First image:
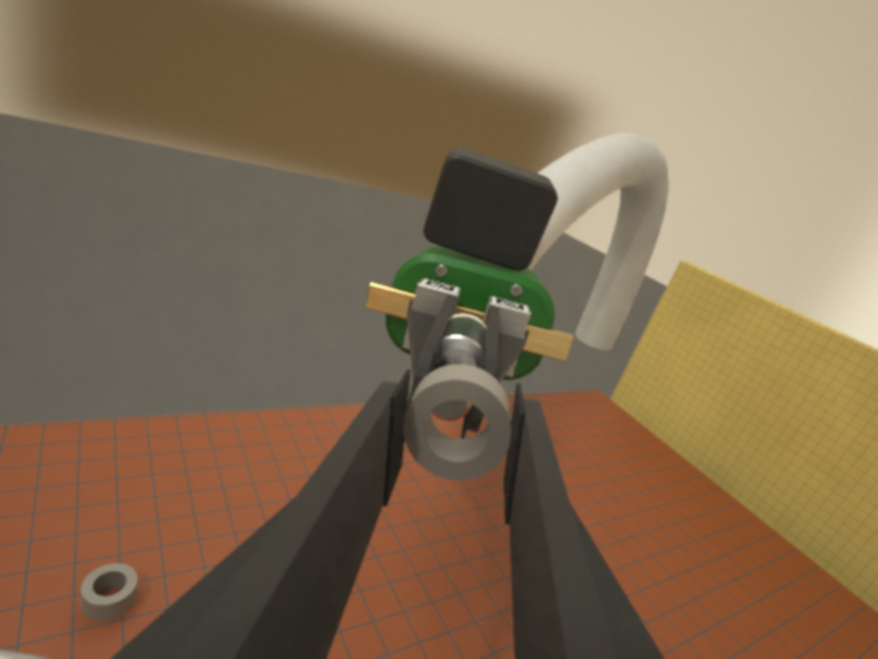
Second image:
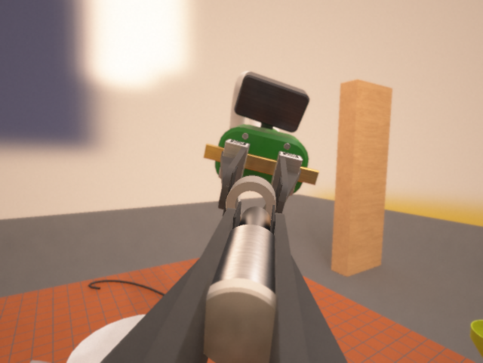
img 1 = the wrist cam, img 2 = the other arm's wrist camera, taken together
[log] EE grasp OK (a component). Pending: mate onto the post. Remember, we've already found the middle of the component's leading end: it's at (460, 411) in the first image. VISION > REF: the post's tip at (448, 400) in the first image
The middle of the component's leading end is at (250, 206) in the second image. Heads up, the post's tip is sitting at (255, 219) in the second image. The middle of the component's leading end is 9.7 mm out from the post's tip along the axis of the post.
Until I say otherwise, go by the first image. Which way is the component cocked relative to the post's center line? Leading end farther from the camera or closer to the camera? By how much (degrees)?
0.0°
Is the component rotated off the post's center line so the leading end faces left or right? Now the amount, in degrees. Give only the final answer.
0.0°
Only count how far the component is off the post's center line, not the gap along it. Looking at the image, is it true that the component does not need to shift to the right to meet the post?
Yes
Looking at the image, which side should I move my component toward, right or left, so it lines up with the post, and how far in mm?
Left, 3.3 mm
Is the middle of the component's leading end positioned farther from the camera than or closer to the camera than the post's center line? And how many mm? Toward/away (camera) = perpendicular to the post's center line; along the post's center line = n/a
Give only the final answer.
1.9 mm closer
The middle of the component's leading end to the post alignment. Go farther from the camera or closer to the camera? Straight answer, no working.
farther
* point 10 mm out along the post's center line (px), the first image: (444, 416)
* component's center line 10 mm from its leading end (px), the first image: (457, 428)
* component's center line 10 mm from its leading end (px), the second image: (252, 199)
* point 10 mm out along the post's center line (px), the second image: (257, 211)
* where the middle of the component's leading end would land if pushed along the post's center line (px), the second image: (248, 213)
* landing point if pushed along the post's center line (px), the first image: (462, 396)
